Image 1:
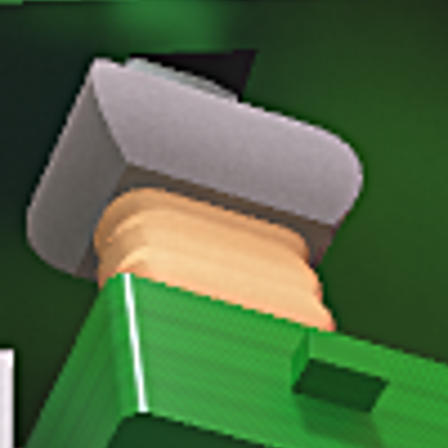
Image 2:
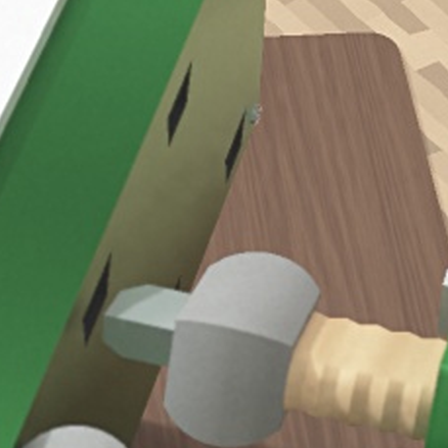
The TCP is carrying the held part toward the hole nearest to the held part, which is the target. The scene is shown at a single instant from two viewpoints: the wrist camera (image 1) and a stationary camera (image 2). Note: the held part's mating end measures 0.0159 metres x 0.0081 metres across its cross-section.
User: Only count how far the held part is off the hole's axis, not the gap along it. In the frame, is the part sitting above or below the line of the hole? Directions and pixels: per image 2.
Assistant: Below
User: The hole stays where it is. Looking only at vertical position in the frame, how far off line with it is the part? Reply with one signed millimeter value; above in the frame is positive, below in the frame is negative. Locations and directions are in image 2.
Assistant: -1.9 mm
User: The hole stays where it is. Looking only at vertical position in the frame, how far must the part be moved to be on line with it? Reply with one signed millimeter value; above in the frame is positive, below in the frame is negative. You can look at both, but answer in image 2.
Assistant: +1.9 mm
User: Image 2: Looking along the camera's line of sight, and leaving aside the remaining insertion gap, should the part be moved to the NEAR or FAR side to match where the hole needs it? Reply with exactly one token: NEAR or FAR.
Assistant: FAR
